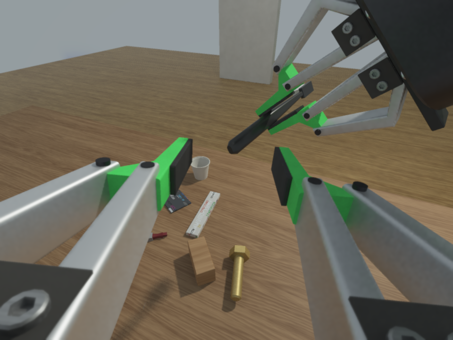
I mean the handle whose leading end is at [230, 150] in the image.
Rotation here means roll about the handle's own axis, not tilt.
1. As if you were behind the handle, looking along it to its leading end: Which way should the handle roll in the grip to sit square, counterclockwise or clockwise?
Clockwise

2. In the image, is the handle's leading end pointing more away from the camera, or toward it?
Toward
